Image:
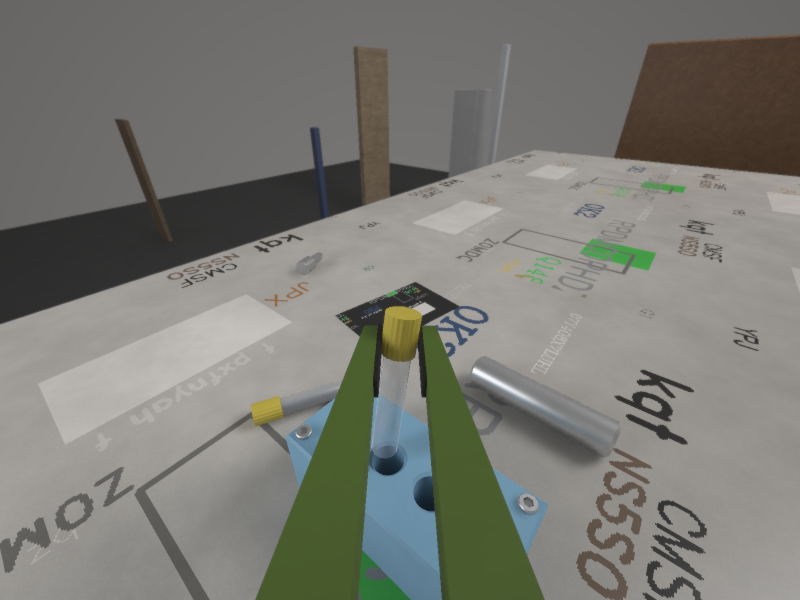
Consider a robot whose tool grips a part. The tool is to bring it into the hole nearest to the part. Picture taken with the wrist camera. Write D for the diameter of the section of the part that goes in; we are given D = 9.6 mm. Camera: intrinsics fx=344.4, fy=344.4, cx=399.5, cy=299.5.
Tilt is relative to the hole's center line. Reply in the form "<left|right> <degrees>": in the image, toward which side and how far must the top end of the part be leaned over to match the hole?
left 8
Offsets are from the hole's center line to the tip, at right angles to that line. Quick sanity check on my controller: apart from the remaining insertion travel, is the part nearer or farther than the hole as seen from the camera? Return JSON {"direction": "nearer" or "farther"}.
{"direction": "farther"}
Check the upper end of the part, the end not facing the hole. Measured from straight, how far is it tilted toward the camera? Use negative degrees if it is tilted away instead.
-13°
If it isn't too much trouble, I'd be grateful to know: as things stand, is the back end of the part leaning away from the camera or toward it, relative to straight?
Away
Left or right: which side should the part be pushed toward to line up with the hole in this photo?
right
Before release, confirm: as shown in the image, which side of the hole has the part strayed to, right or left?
Left
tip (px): [383, 449]
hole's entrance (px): [388, 458]
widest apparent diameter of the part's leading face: 23 px
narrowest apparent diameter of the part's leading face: 17 px
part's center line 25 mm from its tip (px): [392, 392]
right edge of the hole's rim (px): [404, 457]
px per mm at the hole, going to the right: 2.6
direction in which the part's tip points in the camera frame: [-0.13, 0.94, 0.32]
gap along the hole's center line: 4.4 mm
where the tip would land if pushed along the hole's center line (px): [384, 456]
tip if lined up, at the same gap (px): [387, 450]
